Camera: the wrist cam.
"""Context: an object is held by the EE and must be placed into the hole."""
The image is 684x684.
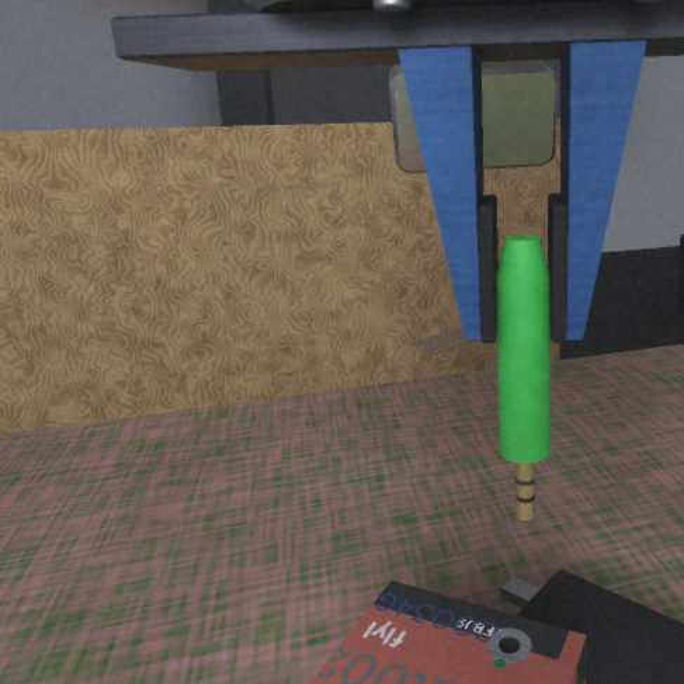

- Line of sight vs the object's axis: 56°

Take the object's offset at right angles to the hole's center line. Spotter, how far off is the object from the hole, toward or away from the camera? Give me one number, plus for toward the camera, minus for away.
-7 mm

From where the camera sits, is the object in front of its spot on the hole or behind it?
behind
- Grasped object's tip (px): (525, 517)
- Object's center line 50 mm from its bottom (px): (522, 259)

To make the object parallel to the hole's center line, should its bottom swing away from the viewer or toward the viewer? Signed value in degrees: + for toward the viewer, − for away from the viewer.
-1

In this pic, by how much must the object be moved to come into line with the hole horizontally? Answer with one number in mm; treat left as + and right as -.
+3 mm

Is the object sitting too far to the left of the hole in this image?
No
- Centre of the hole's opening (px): (509, 645)
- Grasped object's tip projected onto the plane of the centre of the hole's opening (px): (526, 619)
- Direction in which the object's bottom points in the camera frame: [0.03, 0.97, 0.23]
